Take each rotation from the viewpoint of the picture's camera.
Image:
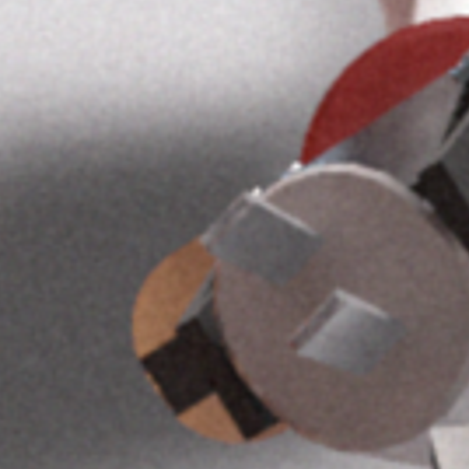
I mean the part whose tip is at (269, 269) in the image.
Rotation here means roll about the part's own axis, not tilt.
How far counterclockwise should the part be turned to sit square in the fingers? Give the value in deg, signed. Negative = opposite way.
-15
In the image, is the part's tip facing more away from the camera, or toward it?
Toward
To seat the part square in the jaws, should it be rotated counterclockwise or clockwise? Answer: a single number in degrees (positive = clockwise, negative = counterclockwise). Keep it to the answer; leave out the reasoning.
15
